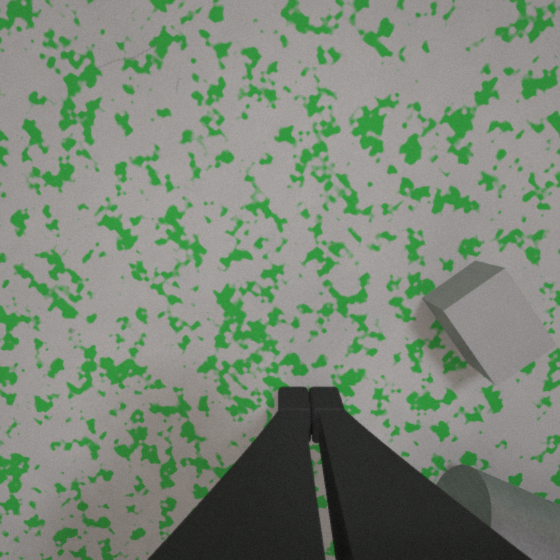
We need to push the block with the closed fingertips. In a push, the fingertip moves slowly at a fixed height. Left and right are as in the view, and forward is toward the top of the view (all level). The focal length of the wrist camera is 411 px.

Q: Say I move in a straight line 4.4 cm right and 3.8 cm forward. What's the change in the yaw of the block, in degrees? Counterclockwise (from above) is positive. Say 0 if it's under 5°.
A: -50

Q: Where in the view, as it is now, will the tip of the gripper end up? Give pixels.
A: [449, 287]

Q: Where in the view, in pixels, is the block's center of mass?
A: [485, 320]

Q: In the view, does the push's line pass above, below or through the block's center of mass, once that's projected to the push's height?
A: Above it

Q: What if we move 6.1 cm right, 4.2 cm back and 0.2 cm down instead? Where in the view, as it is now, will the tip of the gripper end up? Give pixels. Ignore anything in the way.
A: [481, 512]

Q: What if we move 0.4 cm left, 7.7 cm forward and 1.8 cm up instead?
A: [300, 150]
